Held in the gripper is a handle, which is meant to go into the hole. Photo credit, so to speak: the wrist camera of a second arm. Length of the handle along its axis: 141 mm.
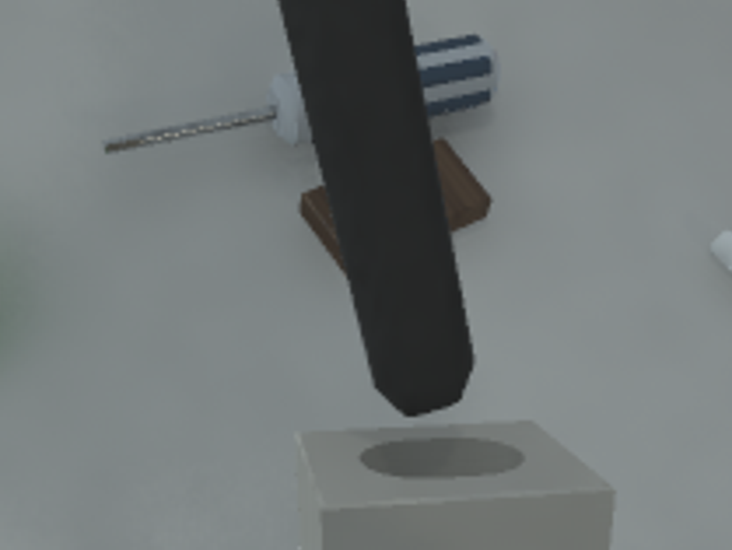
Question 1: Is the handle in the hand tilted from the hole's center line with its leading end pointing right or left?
right
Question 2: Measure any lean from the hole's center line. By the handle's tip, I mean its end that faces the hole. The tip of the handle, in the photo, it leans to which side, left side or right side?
right
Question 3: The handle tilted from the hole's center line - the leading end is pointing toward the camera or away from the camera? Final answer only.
away
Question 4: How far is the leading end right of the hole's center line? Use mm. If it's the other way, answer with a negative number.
-1.4
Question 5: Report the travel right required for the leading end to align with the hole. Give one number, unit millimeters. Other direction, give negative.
+1.4
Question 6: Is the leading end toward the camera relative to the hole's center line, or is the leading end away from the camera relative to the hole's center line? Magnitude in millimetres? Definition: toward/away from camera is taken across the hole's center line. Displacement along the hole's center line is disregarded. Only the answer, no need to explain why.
away, 5.1 mm
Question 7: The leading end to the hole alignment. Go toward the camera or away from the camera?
toward
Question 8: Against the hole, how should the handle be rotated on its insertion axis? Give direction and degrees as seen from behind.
Clockwise 6°
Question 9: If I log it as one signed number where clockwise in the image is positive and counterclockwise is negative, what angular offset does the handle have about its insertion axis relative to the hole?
-6°
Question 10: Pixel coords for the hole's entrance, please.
(442, 456)
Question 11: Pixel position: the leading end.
(431, 405)
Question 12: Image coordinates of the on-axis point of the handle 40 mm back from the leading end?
(348, 29)
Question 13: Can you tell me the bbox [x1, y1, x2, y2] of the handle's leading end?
[401, 394, 461, 416]
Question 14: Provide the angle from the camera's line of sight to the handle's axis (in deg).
72°
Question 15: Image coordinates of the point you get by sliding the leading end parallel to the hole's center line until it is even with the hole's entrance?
(431, 443)
